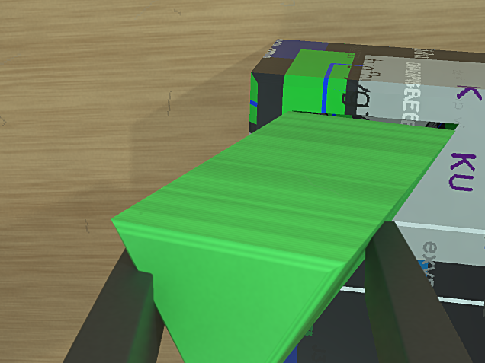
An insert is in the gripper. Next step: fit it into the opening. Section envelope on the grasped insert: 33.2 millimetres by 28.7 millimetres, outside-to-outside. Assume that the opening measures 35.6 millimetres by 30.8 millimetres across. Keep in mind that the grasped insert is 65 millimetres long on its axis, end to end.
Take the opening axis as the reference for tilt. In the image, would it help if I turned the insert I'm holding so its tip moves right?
No
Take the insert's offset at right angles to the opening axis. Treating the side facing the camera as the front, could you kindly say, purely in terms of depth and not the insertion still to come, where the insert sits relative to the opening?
In front of it
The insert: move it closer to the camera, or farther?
Farther
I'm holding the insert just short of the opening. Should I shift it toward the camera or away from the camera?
I should shift it away from the camera.
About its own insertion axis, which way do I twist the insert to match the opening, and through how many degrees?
Clockwise, through 2 degrees.
